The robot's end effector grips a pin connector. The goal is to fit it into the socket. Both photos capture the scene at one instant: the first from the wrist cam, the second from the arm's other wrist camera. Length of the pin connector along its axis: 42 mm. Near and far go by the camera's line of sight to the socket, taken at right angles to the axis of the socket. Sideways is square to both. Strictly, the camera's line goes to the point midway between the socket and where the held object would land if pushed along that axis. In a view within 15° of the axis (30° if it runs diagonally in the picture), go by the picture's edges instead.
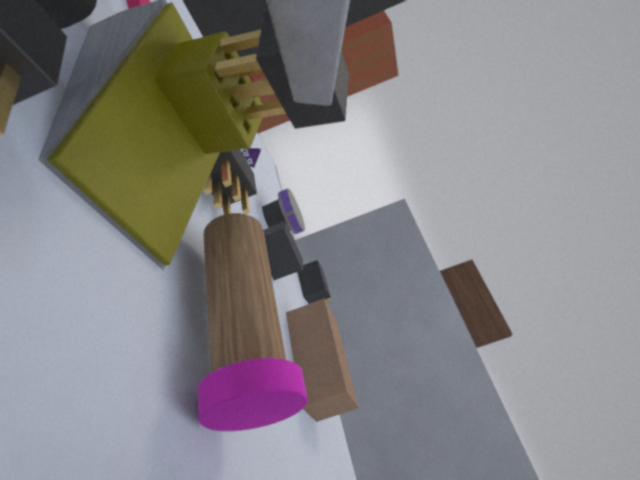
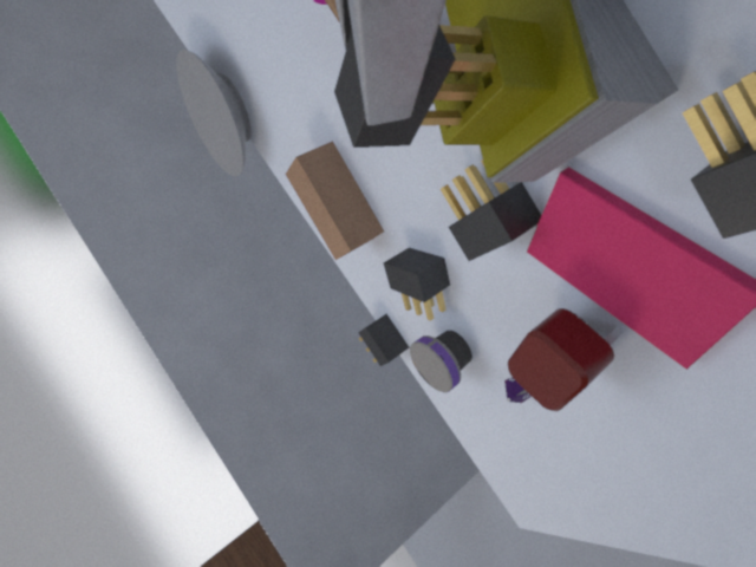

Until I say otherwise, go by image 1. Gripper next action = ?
Tilt the pin connector's tail end 3° toward the camera, pivoting on its tip. Turn it 12° clockwise, as seen from its tail end. Shift the pin connector 4.3 mm down in the image and 1.7 mm away from the camera. Then push it straight in.
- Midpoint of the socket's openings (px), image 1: (238, 92)
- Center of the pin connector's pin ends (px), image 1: (236, 81)
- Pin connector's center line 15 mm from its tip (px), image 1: (270, 74)
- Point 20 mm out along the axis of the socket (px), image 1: (283, 84)
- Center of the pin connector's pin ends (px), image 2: (467, 79)
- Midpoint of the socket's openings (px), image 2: (462, 85)
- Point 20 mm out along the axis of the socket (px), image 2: (413, 81)
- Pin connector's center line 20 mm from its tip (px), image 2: (417, 77)
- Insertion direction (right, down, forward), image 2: [0.91, -0.11, 0.40]
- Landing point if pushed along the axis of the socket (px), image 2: (469, 79)
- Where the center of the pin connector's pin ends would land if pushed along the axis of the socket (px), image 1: (234, 81)
